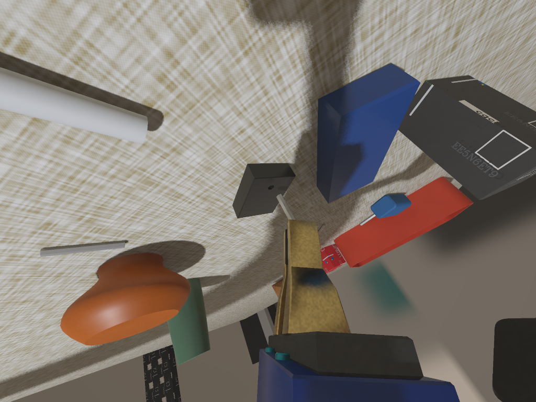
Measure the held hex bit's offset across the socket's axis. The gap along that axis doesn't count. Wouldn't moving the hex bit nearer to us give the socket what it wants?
Yes

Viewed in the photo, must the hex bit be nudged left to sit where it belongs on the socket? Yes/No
Yes

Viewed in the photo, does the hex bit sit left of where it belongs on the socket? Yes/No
No

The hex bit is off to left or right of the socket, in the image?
Right
